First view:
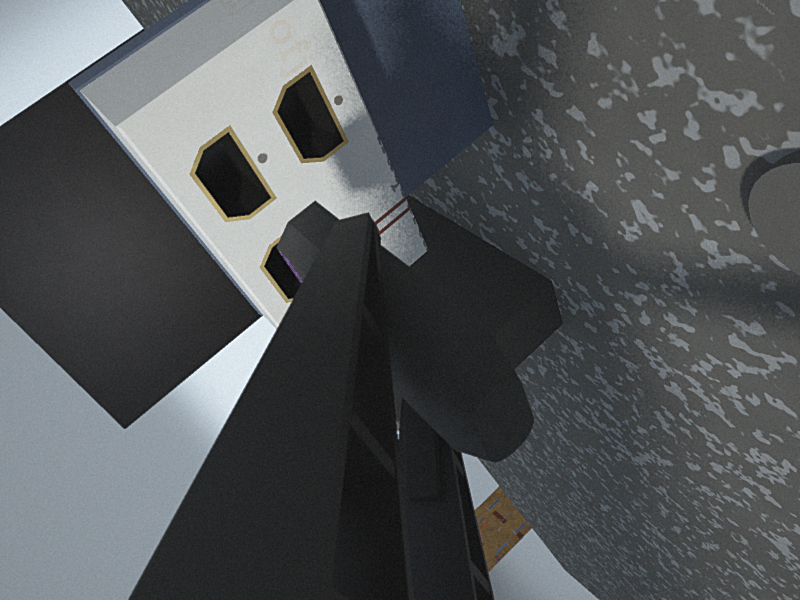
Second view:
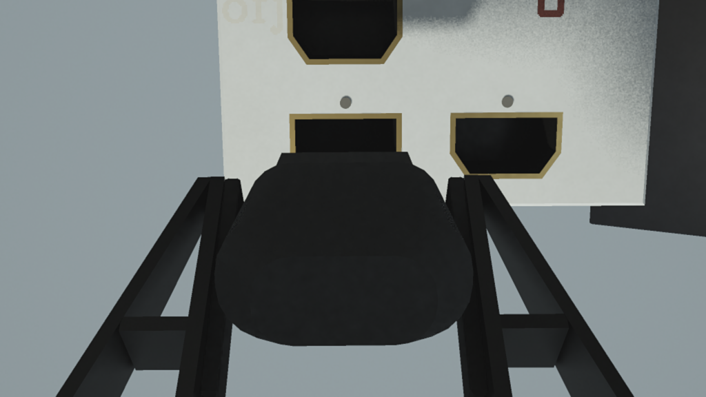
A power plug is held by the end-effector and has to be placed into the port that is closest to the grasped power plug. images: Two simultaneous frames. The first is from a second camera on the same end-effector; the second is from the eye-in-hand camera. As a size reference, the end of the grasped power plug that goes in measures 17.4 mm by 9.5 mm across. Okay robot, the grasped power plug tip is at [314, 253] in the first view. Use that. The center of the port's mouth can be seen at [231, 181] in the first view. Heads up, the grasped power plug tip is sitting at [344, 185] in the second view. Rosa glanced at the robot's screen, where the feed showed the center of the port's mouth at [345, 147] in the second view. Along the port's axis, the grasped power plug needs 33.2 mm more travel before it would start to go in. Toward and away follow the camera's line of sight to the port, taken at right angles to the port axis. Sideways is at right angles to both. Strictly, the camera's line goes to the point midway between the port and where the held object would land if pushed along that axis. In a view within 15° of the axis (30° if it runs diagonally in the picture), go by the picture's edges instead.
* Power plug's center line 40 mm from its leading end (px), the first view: [468, 389]
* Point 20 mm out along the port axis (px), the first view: [277, 221]
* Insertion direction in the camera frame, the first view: [-0.59, -0.48, 0.65]
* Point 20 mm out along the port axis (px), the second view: [345, 167]
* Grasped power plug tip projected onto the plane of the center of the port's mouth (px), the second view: [346, 147]
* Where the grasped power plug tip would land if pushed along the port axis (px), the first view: [231, 181]

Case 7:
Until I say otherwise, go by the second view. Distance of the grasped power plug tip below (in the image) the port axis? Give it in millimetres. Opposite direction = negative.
+0.1

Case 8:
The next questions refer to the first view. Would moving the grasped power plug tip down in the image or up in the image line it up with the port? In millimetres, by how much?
Up, 0.1 mm
